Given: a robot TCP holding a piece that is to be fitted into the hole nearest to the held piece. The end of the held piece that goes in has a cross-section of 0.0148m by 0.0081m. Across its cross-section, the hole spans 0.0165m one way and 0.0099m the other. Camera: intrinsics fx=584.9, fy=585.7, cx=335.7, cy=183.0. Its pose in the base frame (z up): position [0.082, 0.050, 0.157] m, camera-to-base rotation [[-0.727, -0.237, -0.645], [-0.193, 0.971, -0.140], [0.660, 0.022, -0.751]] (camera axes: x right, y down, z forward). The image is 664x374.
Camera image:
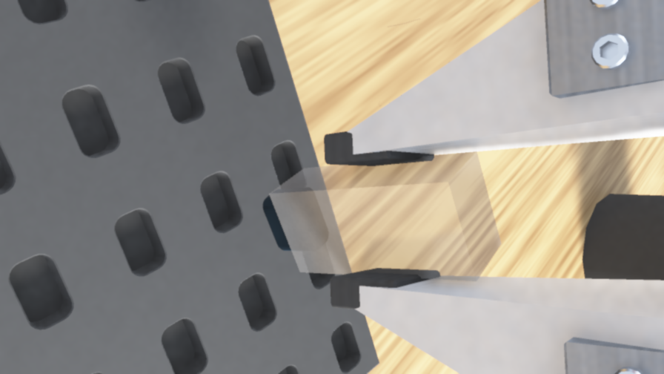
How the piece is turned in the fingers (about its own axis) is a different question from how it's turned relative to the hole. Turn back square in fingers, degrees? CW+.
+26°
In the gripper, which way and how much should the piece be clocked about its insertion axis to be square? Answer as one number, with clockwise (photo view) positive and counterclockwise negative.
26°
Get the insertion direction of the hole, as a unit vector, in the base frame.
[0.00, 0.00, -1.00]
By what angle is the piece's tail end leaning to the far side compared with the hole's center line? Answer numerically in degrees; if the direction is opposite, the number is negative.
+9
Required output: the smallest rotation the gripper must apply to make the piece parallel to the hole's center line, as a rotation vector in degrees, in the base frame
[-7, 8, 0]
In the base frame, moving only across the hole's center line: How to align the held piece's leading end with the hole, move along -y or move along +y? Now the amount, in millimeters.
-y, 3.1 mm
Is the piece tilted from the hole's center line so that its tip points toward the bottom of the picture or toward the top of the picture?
Down
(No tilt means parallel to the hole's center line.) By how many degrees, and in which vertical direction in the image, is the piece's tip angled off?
6° down
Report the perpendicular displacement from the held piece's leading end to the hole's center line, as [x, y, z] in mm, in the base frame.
[0.5, -3.1, 0.0]
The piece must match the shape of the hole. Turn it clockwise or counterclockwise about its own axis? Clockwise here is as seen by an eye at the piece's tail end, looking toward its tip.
Clockwise
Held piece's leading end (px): (280, 220)
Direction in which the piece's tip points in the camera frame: [-0.78, 0.06, 0.63]
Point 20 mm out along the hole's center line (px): (261, 205)
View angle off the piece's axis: 46 degrees
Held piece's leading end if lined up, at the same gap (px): (281, 207)
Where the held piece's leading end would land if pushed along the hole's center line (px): (221, 213)
